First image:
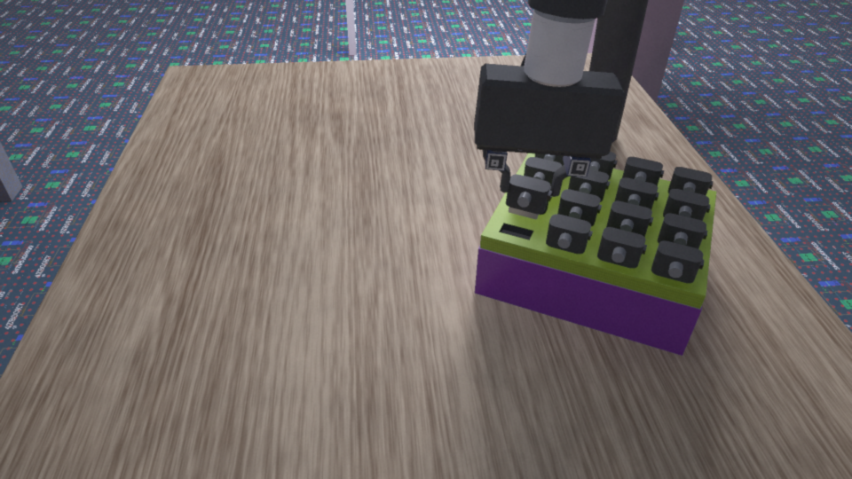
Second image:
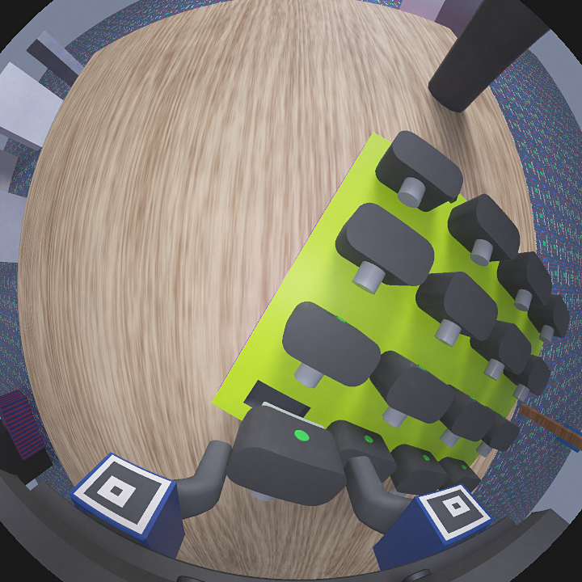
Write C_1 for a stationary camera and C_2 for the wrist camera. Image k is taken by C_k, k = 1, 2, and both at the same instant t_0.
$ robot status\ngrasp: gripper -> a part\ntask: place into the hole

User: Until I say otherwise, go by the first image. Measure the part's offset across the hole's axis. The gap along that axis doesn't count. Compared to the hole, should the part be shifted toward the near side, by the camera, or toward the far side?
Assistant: Toward the near side, 4 mm.

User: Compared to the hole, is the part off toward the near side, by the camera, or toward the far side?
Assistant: Toward the far side, 4 mm.

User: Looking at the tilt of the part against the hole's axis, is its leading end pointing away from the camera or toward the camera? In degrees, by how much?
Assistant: Toward, 2 degrees

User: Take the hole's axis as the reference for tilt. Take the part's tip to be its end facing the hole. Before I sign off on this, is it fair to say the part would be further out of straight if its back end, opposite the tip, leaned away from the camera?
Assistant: Yes

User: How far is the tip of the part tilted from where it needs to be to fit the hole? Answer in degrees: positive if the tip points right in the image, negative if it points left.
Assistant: -3°

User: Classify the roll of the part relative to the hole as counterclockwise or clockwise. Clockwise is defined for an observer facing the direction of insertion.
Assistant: Counterclockwise

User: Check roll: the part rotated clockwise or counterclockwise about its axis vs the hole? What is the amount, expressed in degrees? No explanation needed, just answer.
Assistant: Counterclockwise, 2 degrees

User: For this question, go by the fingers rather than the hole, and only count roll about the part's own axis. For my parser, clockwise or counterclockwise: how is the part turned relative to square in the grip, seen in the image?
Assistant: clockwise

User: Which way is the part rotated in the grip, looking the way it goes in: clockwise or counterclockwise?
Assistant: clockwise
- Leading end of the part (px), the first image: (523, 212)
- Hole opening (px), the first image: (516, 231)
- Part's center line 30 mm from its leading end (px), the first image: (529, 185)
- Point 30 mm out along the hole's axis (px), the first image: (519, 205)
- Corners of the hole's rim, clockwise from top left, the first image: (503, 222), (534, 230), (529, 240), (498, 232)
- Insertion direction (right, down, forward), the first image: [-0.01, 0.77, 0.63]
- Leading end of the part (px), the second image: (286, 425)
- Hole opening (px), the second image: (276, 405)
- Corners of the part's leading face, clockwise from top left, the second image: (265, 401), (321, 425), (306, 445), (251, 423)
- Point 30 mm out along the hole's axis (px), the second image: (270, 443)
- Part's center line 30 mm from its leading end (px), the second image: (287, 476)
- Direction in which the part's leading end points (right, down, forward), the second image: [-0.01, -0.01, 1.00]
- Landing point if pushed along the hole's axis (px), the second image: (288, 402)
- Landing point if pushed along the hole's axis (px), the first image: (521, 229)
